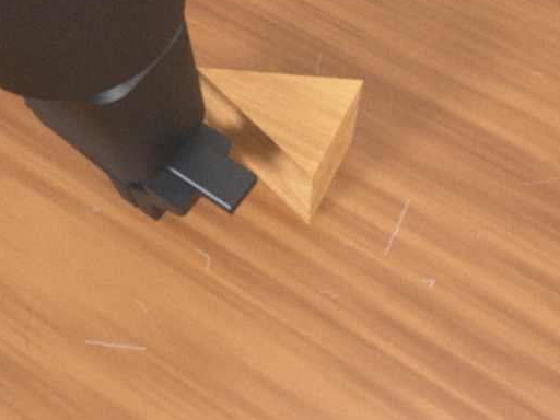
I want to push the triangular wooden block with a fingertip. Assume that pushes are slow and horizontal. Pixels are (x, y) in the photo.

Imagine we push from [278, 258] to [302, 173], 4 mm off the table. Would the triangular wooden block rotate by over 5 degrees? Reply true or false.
true
